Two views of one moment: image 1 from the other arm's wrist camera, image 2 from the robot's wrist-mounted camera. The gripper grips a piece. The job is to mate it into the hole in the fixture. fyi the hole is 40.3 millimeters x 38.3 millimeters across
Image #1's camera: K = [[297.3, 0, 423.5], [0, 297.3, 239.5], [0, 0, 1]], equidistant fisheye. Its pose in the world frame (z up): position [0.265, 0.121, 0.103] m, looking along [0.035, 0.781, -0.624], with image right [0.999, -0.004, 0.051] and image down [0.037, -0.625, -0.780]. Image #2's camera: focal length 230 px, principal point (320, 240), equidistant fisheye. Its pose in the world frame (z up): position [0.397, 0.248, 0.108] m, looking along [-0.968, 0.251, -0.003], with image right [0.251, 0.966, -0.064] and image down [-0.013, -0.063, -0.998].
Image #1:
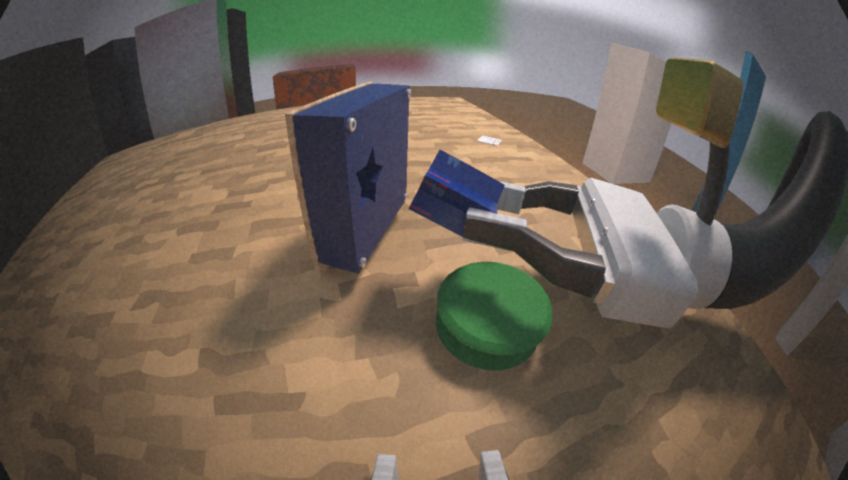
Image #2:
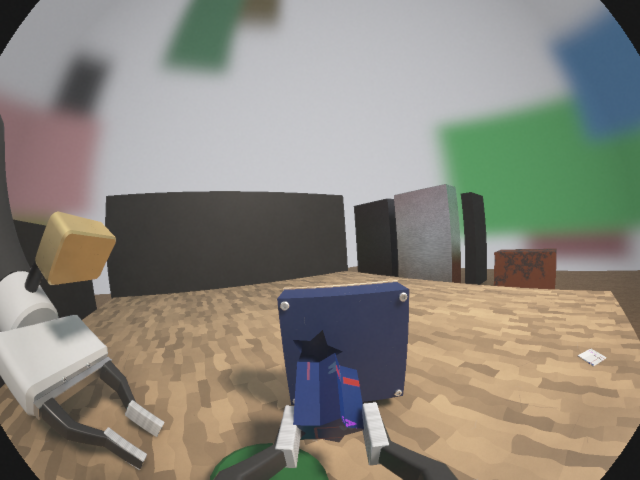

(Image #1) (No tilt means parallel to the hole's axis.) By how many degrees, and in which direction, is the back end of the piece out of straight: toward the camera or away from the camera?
11°, away from the camera
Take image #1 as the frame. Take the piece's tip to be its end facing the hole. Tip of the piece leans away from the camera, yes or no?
No
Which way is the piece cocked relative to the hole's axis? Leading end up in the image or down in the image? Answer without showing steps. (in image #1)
Up
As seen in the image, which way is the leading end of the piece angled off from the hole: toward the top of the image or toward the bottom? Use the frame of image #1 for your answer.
top
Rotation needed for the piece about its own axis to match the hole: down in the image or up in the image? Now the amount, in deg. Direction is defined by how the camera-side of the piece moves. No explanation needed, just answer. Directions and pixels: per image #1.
1° down
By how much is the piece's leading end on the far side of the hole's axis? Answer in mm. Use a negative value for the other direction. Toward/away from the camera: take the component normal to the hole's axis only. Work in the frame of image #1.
5.5
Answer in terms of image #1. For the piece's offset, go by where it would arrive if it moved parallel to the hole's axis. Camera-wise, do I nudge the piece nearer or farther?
nearer
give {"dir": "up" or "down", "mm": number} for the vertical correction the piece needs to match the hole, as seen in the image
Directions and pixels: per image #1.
{"dir": "down", "mm": 5.2}
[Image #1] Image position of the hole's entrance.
(369, 179)
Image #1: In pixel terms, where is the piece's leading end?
(423, 179)
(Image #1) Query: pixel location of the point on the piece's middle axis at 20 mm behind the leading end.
(453, 195)
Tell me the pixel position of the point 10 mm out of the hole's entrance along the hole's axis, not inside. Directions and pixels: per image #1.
(385, 182)
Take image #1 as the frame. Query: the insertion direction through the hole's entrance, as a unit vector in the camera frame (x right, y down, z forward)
[-0.96, -0.21, 0.18]
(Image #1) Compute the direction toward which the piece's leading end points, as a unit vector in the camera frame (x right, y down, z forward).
[-0.89, -0.46, -0.06]
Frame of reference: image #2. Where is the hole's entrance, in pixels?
(315, 353)
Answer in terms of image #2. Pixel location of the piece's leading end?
(325, 372)
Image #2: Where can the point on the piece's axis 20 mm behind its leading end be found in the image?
(326, 397)
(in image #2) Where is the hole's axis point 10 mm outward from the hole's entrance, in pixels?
(315, 359)
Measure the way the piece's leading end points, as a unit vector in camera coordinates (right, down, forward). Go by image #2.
[-0.02, -0.35, 0.94]
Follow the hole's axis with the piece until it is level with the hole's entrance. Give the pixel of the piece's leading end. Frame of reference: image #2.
(325, 350)
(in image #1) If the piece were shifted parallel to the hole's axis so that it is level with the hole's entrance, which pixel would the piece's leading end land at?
(374, 172)
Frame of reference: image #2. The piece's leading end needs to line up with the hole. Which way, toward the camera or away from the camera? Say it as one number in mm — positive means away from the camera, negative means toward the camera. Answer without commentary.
2.6
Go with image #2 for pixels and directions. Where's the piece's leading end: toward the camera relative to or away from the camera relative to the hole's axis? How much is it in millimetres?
2.6 mm toward
